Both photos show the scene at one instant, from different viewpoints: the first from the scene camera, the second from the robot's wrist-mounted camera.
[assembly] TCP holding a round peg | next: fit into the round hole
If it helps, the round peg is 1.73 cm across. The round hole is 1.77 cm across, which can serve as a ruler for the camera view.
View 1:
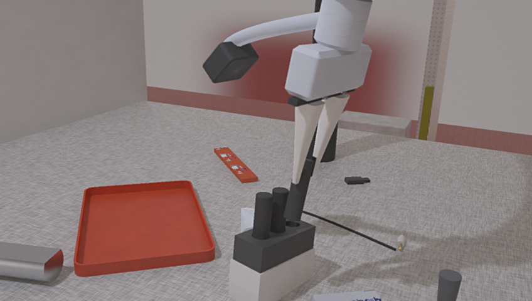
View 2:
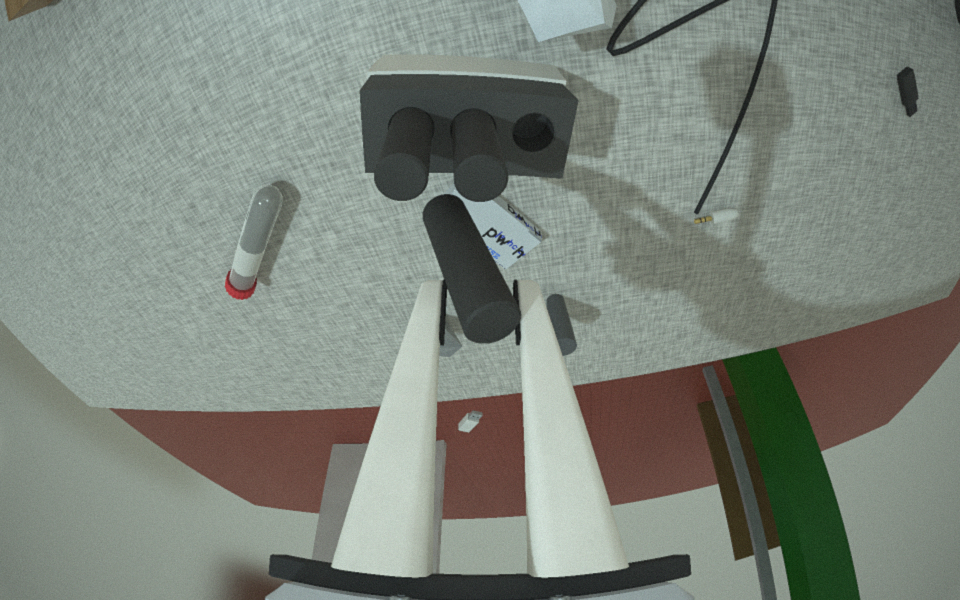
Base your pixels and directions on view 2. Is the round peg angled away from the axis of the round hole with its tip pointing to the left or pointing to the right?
Left
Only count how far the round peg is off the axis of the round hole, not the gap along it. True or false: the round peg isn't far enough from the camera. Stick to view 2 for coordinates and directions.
False
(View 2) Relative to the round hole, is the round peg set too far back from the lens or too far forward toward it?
Too far back from the lens, 15 mm.
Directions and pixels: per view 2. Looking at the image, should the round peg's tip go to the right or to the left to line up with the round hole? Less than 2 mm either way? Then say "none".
Right
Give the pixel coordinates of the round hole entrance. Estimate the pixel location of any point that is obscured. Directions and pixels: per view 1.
(291, 223)
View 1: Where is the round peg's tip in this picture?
(291, 219)
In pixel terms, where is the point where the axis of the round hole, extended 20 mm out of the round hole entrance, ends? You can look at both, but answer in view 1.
(293, 206)
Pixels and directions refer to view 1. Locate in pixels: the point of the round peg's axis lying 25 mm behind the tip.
(297, 194)
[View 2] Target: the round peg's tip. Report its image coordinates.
(443, 212)
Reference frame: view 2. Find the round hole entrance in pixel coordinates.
(533, 133)
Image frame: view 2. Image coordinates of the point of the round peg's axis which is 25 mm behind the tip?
(460, 249)
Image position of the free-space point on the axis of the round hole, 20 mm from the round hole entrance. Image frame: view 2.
(543, 153)
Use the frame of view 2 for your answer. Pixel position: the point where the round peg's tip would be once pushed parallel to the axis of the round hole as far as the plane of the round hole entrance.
(443, 183)
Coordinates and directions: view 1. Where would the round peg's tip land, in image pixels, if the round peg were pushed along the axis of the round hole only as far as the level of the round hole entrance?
(289, 240)
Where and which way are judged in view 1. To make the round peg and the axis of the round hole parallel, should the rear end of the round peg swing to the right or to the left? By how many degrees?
6.8 degrees left
